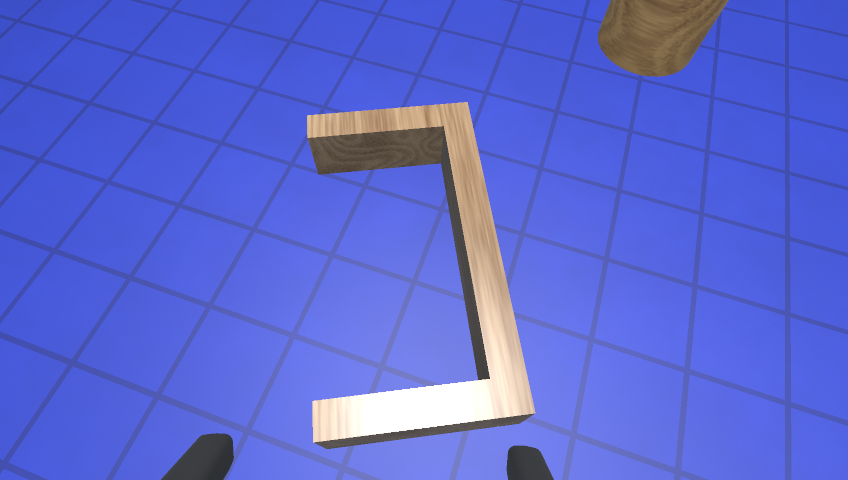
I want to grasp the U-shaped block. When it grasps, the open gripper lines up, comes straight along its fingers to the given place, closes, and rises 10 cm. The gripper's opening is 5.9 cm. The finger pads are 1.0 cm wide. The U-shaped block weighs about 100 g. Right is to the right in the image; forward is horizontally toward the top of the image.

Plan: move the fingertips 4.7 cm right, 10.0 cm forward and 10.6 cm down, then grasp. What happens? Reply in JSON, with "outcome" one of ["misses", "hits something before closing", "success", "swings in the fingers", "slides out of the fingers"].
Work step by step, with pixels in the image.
Open fingertips: (433, 250) and (550, 254)
Their height above the table: 2.0 cm
Way in: clear.
The fingers overlap it by 2.2 cm from their tips.
Width at the pads: 1.8 cm
Once gripped, the pads press on it about 5° from head-on.
Weight: about 100 g
Center of mass: (435, 253)
The pads can hold that.
Answer: {"outcome": "success"}

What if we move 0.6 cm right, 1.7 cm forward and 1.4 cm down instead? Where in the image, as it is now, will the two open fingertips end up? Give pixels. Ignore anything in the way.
(287, 384) and (516, 393)

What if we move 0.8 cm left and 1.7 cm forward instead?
(209, 369) and (464, 379)
